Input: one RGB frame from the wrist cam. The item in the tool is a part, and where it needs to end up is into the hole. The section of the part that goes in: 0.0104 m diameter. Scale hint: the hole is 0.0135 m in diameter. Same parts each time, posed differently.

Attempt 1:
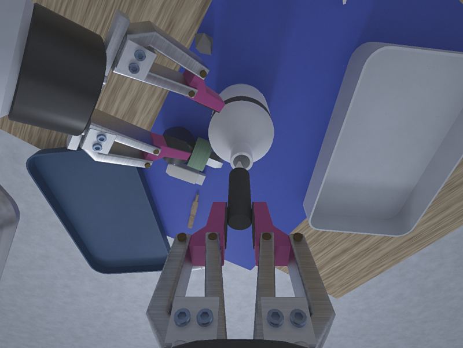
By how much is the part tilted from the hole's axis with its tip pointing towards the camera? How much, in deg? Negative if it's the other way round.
2

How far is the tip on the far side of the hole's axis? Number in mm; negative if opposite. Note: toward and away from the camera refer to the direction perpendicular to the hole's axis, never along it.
-1

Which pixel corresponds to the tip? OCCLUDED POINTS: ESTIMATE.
(239, 162)

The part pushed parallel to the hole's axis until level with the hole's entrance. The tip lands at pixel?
(239, 161)

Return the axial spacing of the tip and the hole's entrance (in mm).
1

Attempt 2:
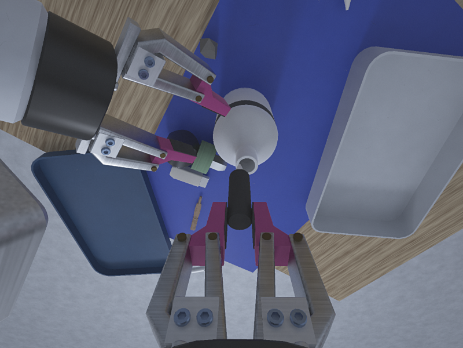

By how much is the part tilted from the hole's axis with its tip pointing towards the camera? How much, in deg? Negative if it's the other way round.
0

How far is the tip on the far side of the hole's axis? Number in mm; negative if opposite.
-2

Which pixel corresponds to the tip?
(239, 165)

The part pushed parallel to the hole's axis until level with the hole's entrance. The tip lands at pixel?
(239, 163)

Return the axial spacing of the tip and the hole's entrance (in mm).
2

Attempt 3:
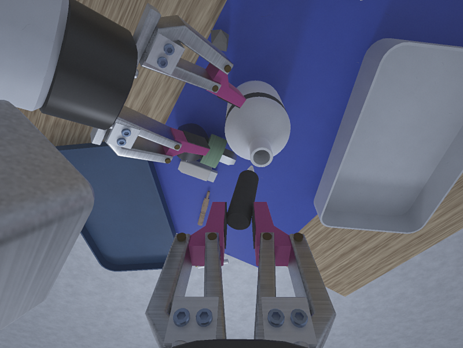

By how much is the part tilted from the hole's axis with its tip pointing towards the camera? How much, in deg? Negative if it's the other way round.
-3

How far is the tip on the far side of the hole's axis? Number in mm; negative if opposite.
4

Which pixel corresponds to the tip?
(251, 166)

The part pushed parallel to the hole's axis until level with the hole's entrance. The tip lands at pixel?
(251, 163)

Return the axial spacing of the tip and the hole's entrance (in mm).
5

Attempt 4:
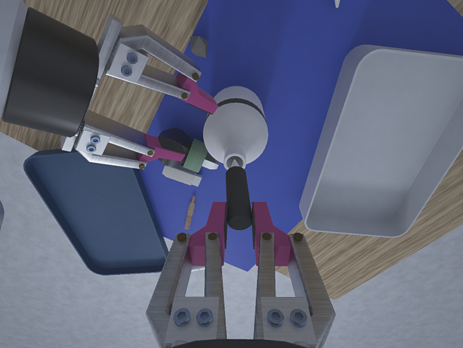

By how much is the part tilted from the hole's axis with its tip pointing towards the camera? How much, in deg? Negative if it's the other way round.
4

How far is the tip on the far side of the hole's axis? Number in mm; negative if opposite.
-4

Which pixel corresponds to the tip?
(234, 160)

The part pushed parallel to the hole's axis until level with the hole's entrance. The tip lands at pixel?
(234, 158)

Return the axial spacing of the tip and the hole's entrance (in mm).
3

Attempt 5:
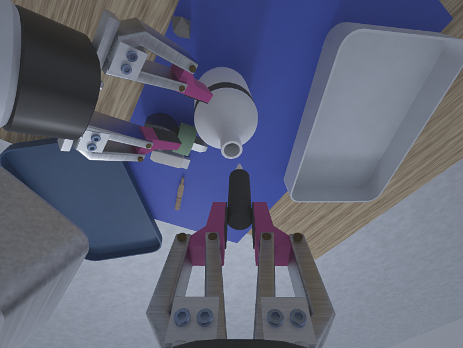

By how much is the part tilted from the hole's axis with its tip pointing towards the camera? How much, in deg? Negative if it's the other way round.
-8

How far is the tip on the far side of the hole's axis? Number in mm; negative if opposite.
3

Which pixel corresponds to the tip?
(239, 165)

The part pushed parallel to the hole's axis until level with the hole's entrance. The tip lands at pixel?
(236, 152)

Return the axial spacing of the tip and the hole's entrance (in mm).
17

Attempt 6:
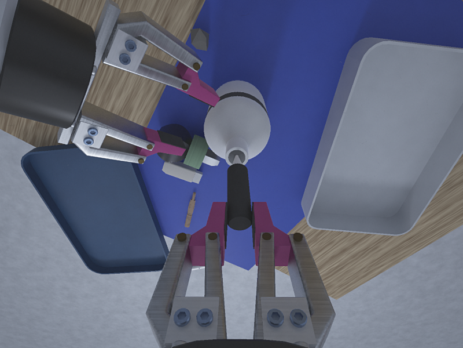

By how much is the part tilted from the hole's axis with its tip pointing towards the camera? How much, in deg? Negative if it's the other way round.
9

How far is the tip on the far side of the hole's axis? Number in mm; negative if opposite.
-2

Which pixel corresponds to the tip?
(236, 156)

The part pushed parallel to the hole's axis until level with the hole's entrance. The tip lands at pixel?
(236, 155)

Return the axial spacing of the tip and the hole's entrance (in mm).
1

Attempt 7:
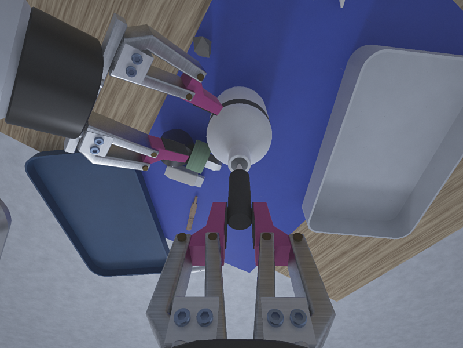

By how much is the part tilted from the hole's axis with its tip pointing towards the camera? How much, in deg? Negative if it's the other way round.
0

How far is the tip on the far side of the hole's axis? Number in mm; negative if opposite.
0

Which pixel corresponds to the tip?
(239, 165)

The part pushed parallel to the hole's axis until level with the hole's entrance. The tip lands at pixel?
(239, 164)

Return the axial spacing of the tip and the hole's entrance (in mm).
0

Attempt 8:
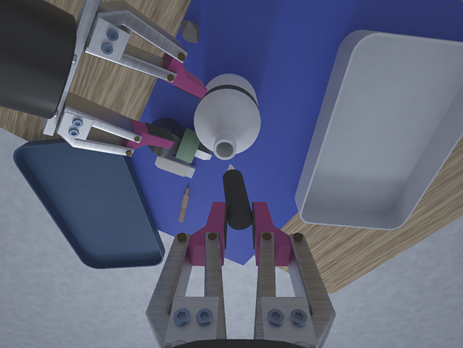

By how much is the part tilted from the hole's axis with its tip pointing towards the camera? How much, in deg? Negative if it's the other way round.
-1

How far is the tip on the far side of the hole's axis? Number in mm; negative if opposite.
11

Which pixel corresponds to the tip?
(230, 165)

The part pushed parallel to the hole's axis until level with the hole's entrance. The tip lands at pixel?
(230, 163)

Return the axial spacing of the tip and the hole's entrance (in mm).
3
